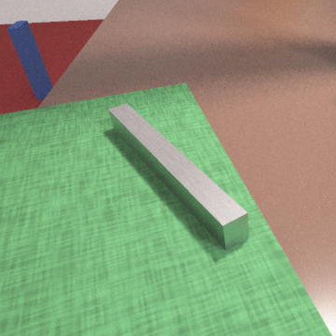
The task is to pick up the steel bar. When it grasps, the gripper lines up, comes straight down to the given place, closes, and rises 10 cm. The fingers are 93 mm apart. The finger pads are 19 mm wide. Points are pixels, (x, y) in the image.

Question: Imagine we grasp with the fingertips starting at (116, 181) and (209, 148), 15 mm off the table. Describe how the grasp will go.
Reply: It's held firmly, and lifts cleanly.
